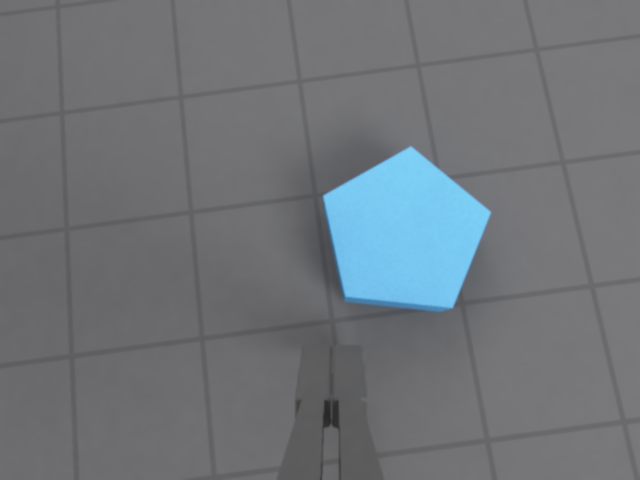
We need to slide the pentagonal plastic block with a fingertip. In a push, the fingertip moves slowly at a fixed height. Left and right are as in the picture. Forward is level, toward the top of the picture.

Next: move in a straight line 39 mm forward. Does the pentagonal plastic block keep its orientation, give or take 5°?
No.

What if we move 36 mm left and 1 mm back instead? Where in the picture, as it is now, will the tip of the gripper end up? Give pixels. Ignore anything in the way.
(207, 359)

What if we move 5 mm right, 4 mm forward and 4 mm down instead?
(348, 341)
